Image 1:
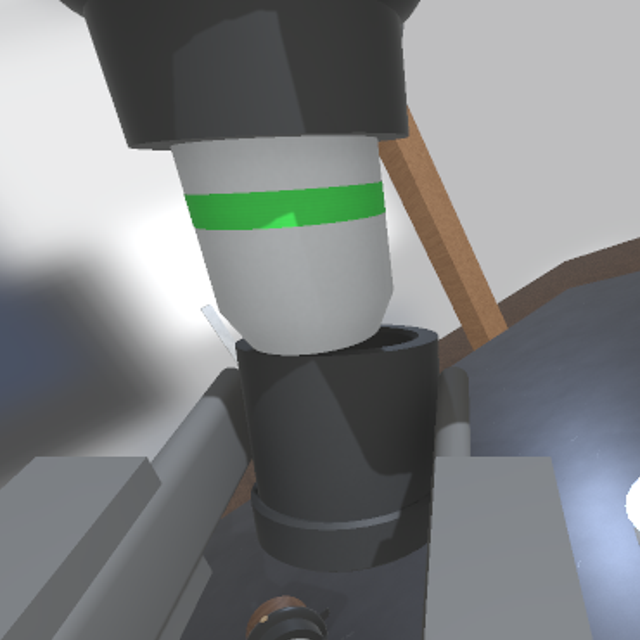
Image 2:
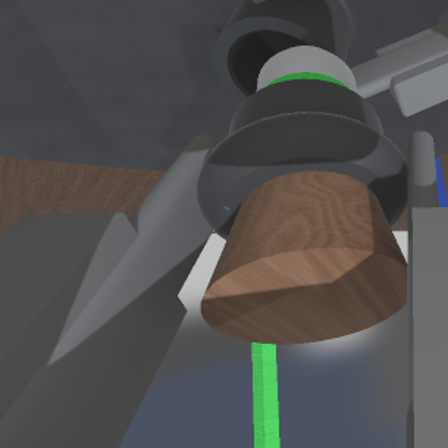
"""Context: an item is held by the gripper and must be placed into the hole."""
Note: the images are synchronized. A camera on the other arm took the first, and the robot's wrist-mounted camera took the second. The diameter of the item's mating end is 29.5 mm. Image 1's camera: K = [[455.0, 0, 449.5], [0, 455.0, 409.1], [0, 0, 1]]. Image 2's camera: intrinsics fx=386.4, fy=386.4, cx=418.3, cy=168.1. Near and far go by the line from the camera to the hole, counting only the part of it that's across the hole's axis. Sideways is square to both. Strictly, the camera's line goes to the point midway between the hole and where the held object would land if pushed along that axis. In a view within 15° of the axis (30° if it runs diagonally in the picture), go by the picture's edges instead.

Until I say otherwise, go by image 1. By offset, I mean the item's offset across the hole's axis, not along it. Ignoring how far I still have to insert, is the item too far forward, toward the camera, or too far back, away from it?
It's too far forward.
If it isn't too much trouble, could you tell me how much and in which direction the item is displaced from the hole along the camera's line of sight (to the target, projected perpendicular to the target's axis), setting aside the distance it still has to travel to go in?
9 mm toward the camera
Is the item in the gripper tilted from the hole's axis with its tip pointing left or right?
right
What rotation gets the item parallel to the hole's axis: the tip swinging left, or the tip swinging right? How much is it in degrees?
left, 5 degrees
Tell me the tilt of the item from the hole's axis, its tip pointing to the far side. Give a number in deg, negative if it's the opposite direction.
10
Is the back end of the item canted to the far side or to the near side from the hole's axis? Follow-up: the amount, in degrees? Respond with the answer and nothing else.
near side, 10 degrees
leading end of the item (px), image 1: [316, 331]
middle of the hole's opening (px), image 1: [341, 336]
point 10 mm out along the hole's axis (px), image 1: [337, 286]
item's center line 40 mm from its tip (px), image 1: [262, 58]
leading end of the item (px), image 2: [308, 78]
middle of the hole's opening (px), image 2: [279, 75]
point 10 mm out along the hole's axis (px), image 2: [272, 93]
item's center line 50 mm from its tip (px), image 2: [312, 198]
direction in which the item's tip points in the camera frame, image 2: [-0.21, -0.72, 0.66]
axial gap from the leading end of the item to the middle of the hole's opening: 3 mm
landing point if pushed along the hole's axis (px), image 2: [309, 73]
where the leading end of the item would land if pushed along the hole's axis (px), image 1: [317, 345]
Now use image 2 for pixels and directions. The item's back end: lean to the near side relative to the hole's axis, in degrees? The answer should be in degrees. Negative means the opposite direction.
5
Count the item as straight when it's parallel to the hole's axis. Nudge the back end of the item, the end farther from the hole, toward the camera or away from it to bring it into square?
Away from it
